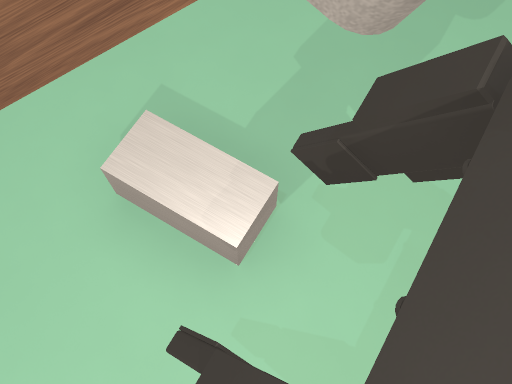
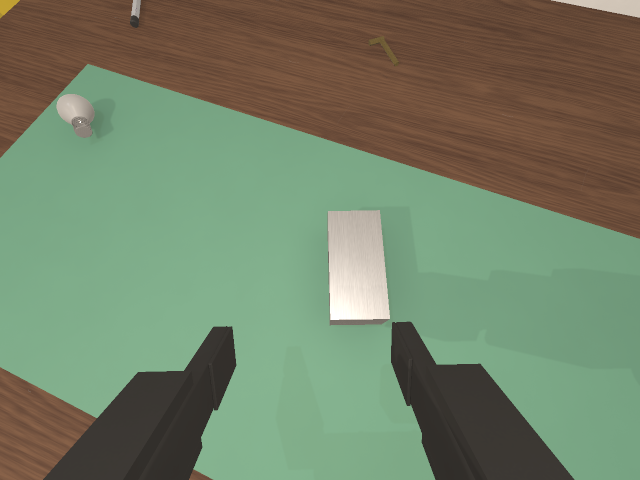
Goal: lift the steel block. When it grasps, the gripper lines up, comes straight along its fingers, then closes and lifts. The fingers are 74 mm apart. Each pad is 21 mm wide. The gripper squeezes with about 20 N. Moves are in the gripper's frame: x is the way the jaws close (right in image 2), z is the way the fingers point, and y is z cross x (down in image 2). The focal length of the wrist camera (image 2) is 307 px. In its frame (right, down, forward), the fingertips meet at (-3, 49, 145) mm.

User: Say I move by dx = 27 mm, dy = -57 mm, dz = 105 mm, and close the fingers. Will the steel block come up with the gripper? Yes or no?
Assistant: No
